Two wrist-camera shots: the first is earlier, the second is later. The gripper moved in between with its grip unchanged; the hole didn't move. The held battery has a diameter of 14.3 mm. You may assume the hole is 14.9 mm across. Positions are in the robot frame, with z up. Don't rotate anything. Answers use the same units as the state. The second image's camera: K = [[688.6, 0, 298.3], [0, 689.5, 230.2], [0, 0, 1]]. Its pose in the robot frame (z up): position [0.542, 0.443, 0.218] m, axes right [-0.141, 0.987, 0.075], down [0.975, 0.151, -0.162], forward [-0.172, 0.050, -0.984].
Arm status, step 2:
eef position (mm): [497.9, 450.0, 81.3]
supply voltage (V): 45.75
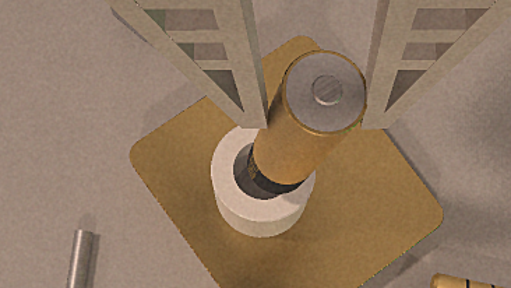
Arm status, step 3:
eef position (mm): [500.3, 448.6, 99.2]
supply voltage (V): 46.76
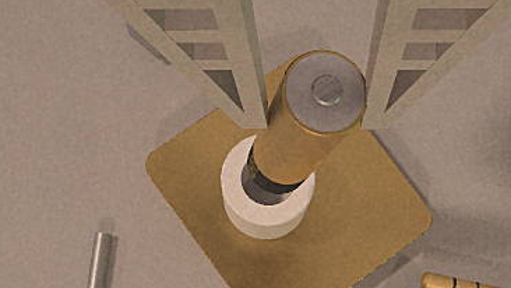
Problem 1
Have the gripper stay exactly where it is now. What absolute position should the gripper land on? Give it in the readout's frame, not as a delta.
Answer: [500.3, 448.6, 99.2]
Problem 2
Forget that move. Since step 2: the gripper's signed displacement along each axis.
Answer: [2.4, -1.4, 17.9]
